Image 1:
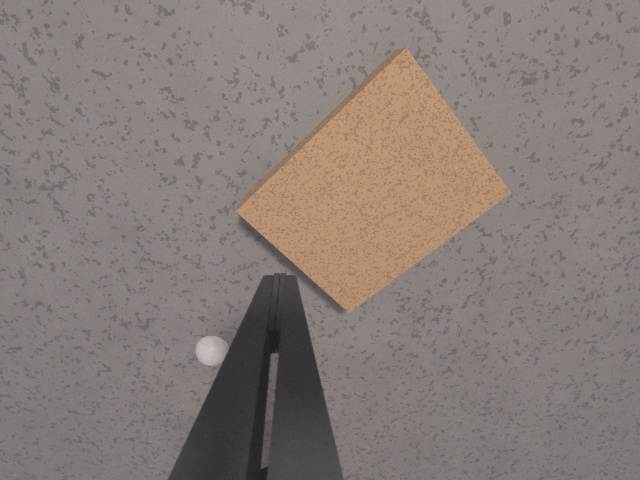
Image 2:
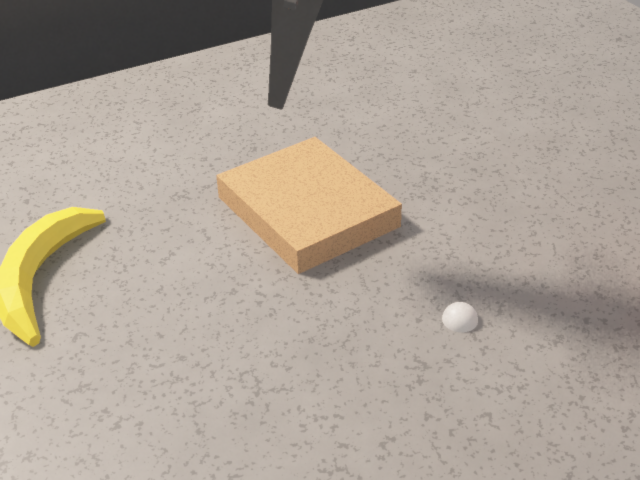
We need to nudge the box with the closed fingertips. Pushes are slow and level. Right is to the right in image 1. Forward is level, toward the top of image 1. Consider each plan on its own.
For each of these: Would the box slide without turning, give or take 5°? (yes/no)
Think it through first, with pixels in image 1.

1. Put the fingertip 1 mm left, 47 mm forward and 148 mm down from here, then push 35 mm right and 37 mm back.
Center of mass: (370, 195)
Path: (292, 103) to (342, 159)
Looking along the push, its line passes 2 mm left of the center of mass.
That leaves almost no lever to turn it.
Answer: yes

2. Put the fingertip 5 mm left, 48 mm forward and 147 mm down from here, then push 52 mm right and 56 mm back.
Center of mass: (370, 195)
Path: (286, 102) to (360, 183)
The line of the push goes through the center of mass.
That leaves almost no lever to turn it.
Answer: yes

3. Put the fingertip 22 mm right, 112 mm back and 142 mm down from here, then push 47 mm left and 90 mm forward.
Center of mass: (370, 195)
Path: (325, 304) to (262, 204)
Looking along the push, its line passes 73 mm left of the center of mass.
Pushing on the left turns it clockwise.
Answer: no

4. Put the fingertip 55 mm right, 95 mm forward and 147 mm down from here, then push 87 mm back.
Center of mass: (370, 195)
Path: (382, 20) to (373, 162)
Looking along the push, its line passes 2 mm left of the center of mass.
The fingertip meets that side 43° from head-on, so it slides along it, and the force ends up left of the center of mass.
That turns it clockwise.
Answer: no
